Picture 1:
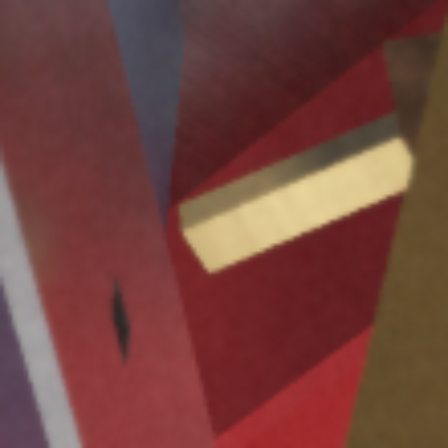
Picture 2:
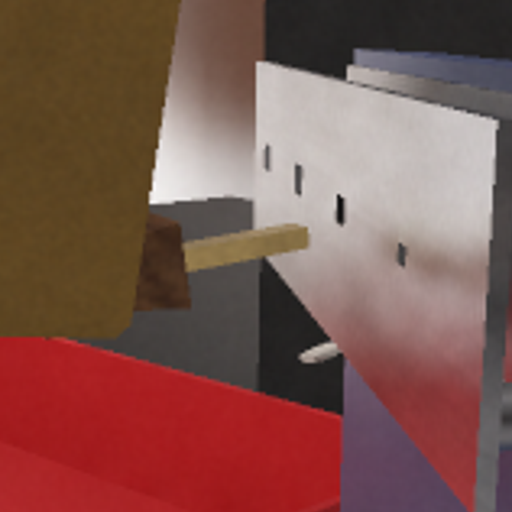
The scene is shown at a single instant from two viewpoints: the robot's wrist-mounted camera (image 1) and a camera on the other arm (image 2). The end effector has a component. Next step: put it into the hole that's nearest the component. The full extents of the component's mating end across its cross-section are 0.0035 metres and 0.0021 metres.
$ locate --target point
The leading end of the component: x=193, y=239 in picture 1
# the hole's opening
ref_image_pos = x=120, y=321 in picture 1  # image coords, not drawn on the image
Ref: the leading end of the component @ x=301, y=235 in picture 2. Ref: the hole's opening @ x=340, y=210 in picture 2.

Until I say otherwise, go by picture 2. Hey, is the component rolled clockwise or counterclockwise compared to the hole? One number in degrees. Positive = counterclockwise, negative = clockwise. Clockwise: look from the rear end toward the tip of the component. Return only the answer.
0
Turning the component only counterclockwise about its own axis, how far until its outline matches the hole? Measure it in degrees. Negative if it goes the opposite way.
0
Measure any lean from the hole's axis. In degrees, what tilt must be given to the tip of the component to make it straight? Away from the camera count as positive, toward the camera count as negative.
-15°
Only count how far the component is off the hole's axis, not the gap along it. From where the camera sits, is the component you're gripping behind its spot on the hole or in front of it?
In front
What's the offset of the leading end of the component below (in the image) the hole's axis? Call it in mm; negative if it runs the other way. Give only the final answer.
3
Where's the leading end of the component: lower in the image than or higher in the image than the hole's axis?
Lower
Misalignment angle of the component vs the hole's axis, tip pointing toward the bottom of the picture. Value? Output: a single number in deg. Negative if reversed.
-10
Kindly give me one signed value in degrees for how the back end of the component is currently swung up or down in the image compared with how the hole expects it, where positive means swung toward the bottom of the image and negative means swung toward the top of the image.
+10°
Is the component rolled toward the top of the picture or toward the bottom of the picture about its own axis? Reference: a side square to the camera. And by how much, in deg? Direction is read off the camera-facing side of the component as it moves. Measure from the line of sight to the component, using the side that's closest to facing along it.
Hard to tell from this view: somewhere between 22° up and 21° down. I'd look again from closer, or from another side.
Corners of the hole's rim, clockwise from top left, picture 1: x=116, y=277, x=129, y=328, x=125, y=364, x=112, y=313
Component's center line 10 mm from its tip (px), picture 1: x=358, y=168
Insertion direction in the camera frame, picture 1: [-0.99, 0.11, 0.01]
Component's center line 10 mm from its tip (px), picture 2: x=208, y=252
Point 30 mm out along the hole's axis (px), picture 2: x=36, y=206
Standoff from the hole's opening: 5 mm
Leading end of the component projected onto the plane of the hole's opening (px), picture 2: x=346, y=235
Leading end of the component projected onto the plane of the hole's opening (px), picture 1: x=112, y=248
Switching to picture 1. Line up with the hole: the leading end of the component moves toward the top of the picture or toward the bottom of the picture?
Down
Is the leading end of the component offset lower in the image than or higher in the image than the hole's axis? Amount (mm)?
Higher, 4 mm
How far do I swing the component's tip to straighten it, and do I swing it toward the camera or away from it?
6°, toward the camera
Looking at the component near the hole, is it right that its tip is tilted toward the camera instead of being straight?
No
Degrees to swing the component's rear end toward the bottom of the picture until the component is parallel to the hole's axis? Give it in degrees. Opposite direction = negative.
17
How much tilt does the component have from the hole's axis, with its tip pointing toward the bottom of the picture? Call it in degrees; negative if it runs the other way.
17
